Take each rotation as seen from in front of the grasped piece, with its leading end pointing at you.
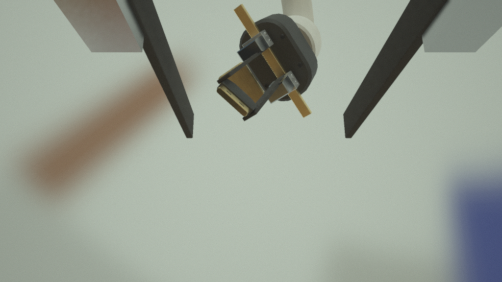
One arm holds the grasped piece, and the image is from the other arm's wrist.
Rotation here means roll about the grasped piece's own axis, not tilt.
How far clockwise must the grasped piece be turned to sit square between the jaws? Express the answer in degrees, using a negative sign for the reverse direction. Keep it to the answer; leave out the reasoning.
15

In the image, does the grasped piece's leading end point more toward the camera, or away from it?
toward

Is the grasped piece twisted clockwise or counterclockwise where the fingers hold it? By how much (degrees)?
counterclockwise, 15 degrees
